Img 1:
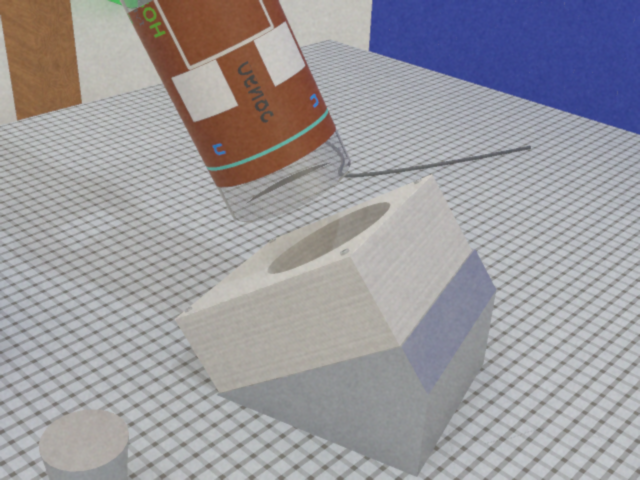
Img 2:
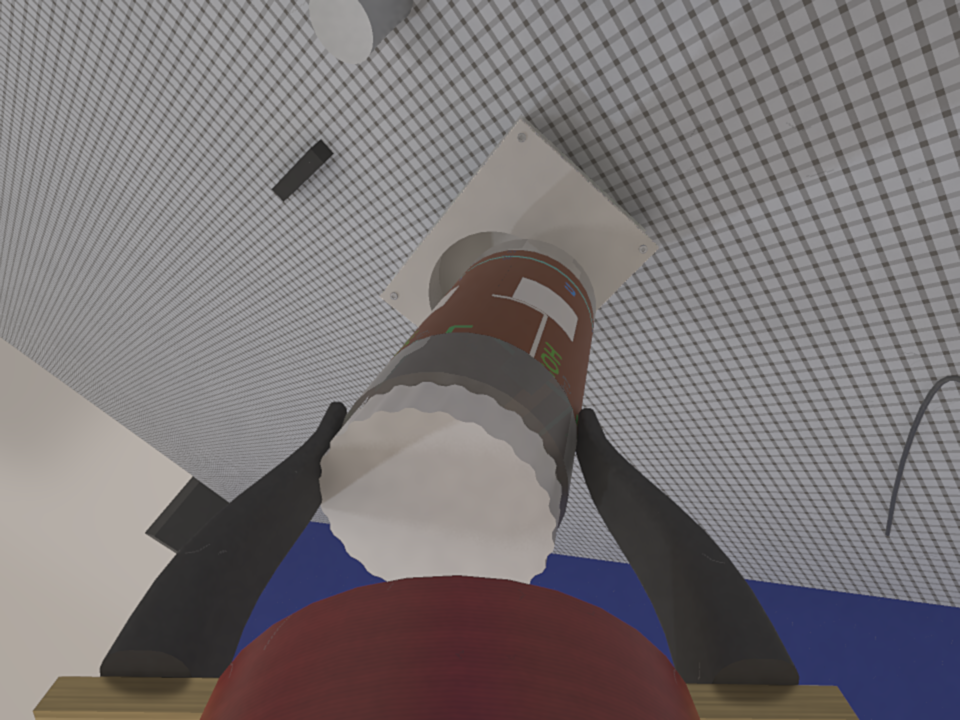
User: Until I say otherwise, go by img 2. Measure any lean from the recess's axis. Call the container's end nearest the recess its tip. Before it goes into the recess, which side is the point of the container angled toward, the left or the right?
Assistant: It's angled toward the right.
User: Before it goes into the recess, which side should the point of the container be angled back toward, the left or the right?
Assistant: It should be angled back toward the left.
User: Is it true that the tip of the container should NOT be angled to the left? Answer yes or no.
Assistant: no
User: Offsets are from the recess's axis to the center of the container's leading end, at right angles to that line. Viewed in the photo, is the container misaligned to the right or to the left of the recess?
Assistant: Right
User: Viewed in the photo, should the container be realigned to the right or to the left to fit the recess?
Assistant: Left
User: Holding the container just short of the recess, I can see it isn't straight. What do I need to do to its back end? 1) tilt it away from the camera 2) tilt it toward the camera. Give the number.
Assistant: 2
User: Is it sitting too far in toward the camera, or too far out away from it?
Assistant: Too far in toward the camera
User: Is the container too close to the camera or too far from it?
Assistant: Too close
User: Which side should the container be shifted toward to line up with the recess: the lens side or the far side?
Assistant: the far side
